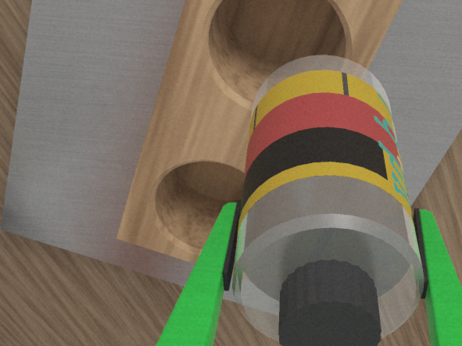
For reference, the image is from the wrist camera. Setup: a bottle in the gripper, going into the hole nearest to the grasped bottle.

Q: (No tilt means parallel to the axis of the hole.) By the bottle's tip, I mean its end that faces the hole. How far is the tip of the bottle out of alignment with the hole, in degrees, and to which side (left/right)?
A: 3 degrees, left
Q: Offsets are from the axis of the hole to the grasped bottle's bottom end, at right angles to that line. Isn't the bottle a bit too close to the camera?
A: No
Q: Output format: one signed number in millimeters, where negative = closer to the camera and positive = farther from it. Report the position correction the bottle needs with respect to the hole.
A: -7
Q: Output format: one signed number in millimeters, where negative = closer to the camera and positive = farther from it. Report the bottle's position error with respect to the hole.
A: 7
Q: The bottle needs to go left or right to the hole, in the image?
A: Left
